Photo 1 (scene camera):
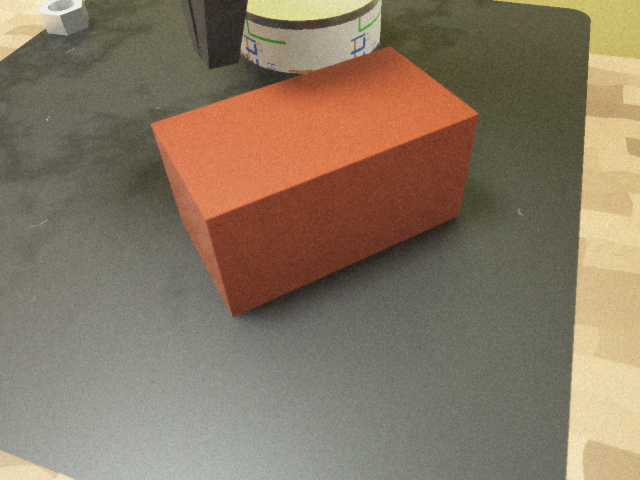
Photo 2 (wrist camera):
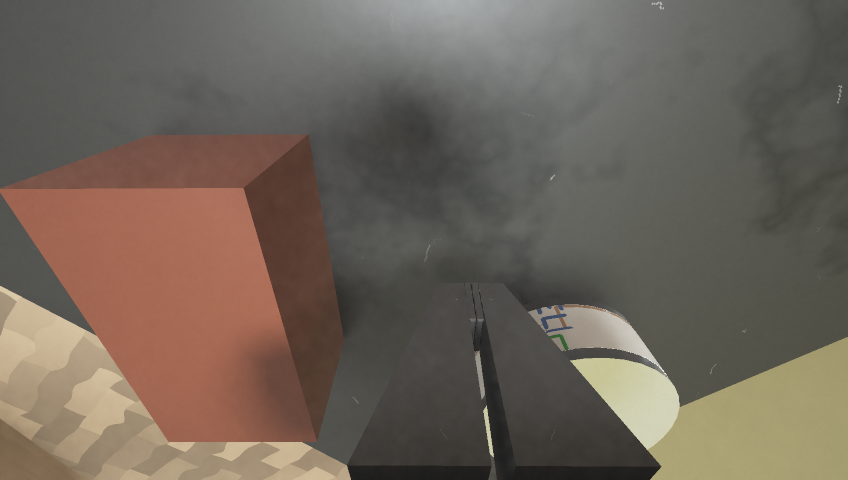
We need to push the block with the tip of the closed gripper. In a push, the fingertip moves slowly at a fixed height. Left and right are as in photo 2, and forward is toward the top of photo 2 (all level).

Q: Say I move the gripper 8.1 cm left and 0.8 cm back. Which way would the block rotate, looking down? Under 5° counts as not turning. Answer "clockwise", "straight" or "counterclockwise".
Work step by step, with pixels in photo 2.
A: The push goes from [469, 297] to [230, 314].
In photo 2, it goes mostly left.
The center of mass is at [236, 293]. Projected to the push's height, it's at [220, 314].
The push's line passes through the center of mass.
Pushing left, through the center of mass, slides it with almost no turn.
Answer: straight
